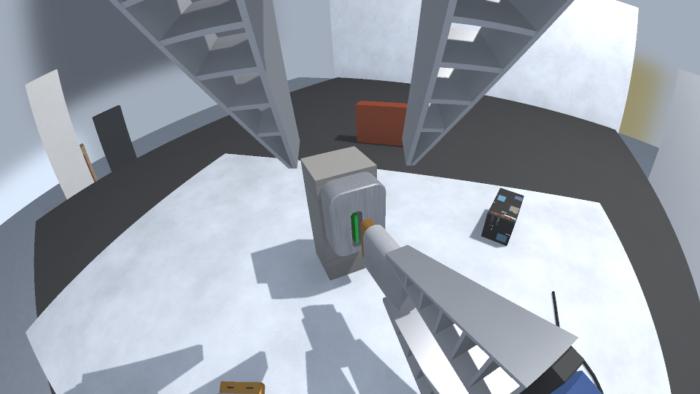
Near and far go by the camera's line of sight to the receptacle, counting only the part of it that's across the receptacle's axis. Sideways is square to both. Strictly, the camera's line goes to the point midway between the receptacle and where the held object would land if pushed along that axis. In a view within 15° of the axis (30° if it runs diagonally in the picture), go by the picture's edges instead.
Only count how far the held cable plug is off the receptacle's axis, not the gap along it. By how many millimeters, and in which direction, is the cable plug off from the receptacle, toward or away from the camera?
3.6 mm toward the camera
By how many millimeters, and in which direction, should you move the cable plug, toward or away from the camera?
3.6 mm away from the camera
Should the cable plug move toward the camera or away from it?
away
